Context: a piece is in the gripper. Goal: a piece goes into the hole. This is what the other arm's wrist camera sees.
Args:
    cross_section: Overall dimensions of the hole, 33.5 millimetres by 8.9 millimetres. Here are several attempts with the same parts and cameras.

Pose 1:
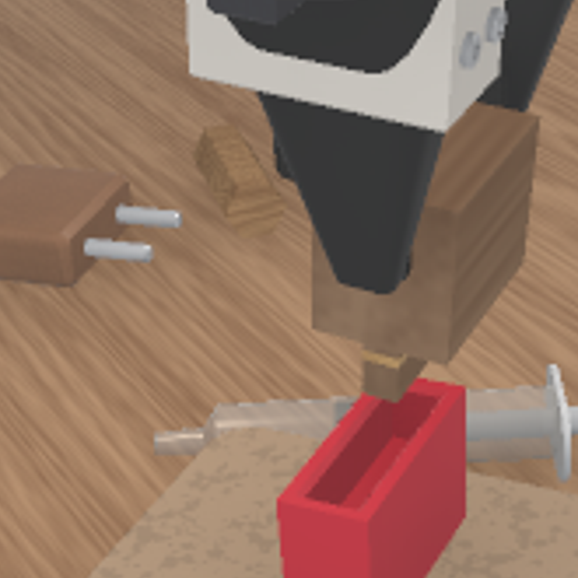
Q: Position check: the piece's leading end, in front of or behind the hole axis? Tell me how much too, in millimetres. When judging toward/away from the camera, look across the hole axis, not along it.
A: Behind, 14.5 mm

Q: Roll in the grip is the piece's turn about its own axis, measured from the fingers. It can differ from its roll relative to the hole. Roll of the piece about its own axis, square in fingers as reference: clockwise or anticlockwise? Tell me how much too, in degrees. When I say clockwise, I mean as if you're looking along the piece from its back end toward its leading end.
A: 0 degrees

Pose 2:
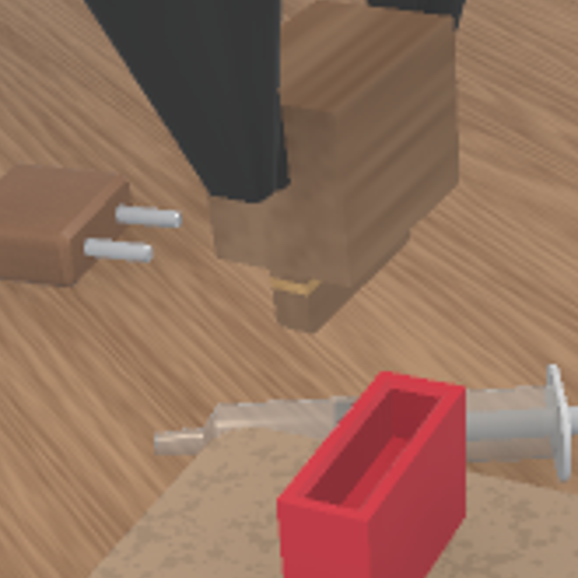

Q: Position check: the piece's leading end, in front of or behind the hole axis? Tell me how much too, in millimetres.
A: Behind, 6.7 mm

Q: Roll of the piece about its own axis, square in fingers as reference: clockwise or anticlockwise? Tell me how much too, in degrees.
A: Anticlockwise, 3 degrees

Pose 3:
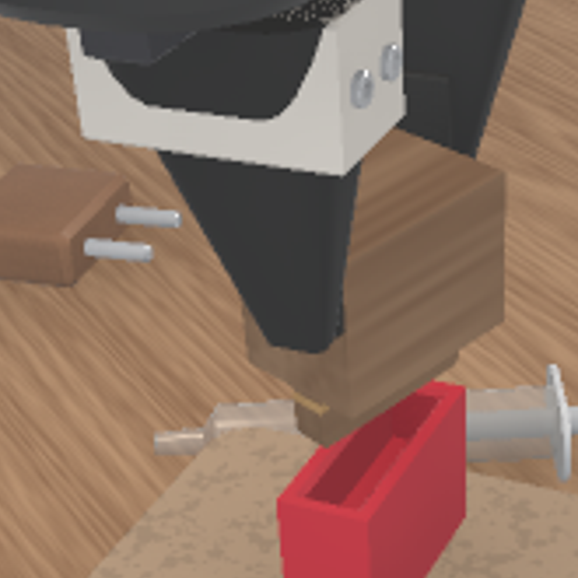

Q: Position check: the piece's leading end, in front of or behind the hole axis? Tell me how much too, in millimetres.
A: Behind, 3.4 mm

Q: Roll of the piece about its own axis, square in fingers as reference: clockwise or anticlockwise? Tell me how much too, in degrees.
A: Clockwise, 21 degrees
